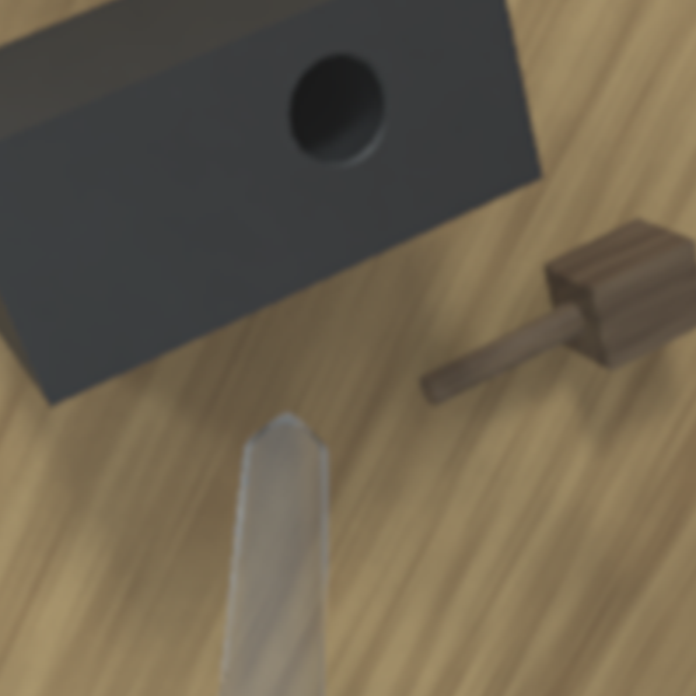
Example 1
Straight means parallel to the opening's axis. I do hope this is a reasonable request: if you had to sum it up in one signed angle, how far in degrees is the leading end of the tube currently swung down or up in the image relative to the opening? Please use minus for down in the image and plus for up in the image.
+8°
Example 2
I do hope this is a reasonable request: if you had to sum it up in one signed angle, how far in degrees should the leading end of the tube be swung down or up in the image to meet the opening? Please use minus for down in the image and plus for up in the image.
-8°
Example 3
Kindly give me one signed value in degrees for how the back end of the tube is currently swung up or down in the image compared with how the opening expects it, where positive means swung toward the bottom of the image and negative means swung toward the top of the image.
+8°
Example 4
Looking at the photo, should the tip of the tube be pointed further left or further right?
It should be pointed further left.
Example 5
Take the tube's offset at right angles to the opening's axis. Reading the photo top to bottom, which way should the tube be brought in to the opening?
Toward the top
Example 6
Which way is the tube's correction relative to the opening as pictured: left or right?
Right
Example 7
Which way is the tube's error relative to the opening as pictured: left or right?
Left
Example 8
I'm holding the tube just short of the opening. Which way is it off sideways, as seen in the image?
Left.
